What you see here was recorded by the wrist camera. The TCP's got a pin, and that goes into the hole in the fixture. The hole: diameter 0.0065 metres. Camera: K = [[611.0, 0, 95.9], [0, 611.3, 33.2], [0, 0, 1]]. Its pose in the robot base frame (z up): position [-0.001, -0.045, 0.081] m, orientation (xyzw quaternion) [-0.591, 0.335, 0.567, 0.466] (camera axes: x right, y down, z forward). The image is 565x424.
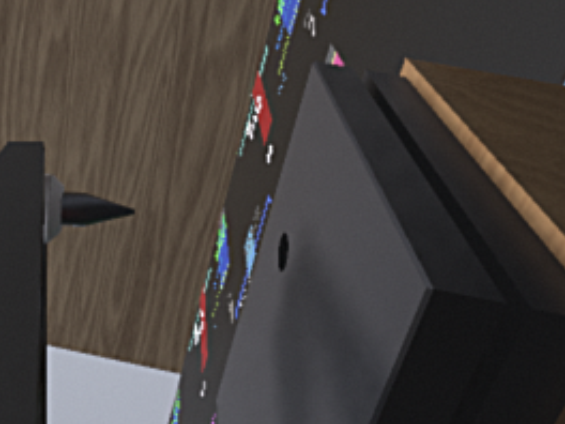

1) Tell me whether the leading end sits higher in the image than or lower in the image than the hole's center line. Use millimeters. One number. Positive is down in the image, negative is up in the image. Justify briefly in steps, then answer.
Leading end at [134, 211], hole at [283, 251]
Gap along the axis ≈ 25.9 mm
Pushed straight in, it lands at [279, 240]
Its miss has a component of 10.6 px up in the image
Scale that way ≈ 6.02 px/mm
Offset = 10.6 / 6.02 = 1.8 mm
Final answer: -1.8

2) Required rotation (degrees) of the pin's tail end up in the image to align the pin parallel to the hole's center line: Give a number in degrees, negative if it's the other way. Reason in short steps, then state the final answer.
Leading end at [134, 211]
10 mm back along its center line: [78, 209]
If it were straight, that would be at [79, 201]
The difference has a component of 8.2 px down in the image
At about 5.76 px/mm, that's 8.2 / 5.76 = 1.4 mm
Its tail end leans asin(1.4 / 10) = 8° that way, so its leading end points up in the image
Final answer: +8

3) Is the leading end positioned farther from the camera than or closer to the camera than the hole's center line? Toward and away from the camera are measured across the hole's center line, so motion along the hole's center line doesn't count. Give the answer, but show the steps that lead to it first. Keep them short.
Leading end at [134, 211], hole at [283, 251]
Gap along the axis ≈ 25.9 mm
Pushed straight in, it lands at [279, 240]
Its miss has a component of 4.4 px farther from the camera
Scale that way ≈ 1.55 px/mm
Offset = 4.4 / 1.55 = 2.8 mm
Final answer: Farther

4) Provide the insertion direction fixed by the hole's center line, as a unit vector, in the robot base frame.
[0.00, 0.00, -1.00]

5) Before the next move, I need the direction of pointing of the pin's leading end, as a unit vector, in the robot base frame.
[0.11, 0.09, -0.99]

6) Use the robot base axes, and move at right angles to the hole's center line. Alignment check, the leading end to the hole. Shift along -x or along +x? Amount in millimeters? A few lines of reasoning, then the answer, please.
Move down in the image ≈ 1.8 mm, along [-0.80, -0.60, 0.00]
Move farther from the camera ≈ -2.8 mm, along [-0.60, 0.80, 0.00]
x: 1.8 × -0.8 + -2.8 × -0.6 = 0.2 mm
Final answer: 0.2 mm +x
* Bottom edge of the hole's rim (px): [281, 271]
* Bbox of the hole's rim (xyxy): [277, 232, 288, 271]
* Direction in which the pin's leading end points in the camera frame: [1.00, 0.04, -0.03]
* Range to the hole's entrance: 11.5 cm
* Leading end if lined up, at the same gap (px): [133, 222]
